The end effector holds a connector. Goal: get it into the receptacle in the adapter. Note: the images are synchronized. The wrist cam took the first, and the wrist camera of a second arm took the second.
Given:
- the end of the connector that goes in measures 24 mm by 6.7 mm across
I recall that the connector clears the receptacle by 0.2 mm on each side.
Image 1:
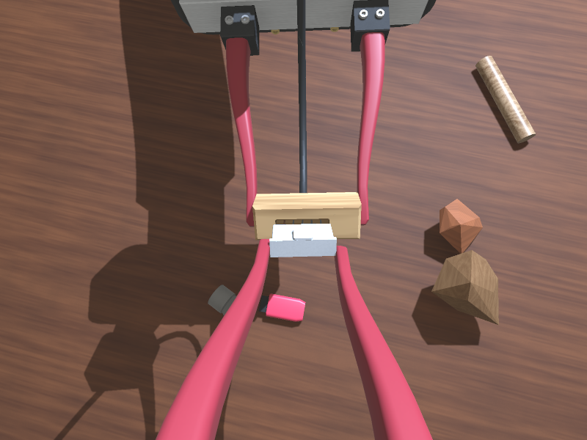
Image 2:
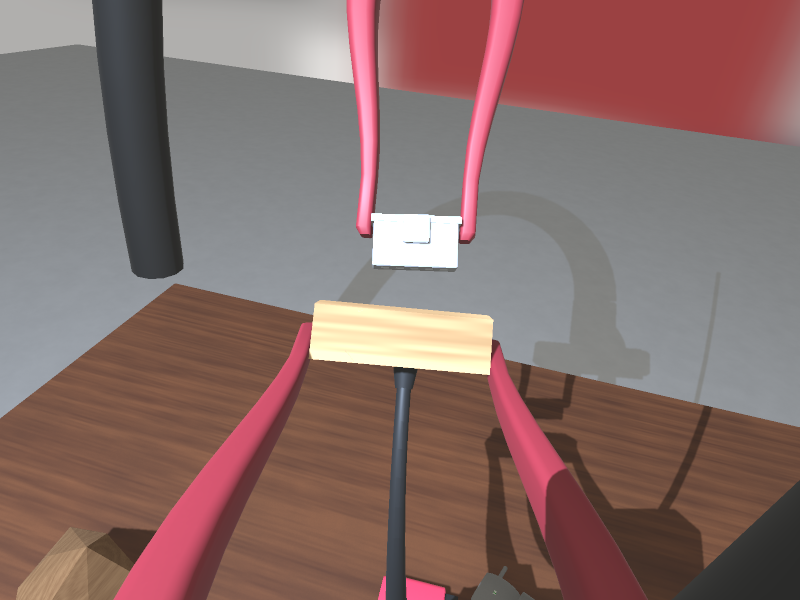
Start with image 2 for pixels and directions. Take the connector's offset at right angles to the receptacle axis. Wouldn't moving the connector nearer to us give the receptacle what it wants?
No
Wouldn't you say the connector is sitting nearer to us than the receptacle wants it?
Yes
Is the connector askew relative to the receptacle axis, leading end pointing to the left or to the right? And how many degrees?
Right, 3 degrees
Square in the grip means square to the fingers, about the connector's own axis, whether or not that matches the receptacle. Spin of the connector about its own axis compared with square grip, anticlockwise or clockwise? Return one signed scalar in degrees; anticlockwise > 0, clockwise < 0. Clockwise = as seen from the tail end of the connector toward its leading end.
6
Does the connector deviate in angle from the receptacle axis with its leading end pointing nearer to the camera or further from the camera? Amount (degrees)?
0 degrees
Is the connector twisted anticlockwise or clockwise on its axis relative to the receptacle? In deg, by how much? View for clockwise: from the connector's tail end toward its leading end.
Clockwise, 1 degree
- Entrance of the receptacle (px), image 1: (302, 226)
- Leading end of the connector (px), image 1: (301, 231)
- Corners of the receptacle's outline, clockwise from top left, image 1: (275, 219), (329, 218), (329, 232), (275, 233)
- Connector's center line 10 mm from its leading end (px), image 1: (302, 242)
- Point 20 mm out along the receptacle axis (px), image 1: (301, 247)
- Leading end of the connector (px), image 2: (414, 268)
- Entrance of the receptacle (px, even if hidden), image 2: (410, 311)
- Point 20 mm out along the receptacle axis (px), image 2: (416, 243)
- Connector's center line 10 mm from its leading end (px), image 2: (415, 234)
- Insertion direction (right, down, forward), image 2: [-0.09, 0.99, -0.13]
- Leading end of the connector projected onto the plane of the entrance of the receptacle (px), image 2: (411, 310)
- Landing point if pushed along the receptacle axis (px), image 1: (302, 219)
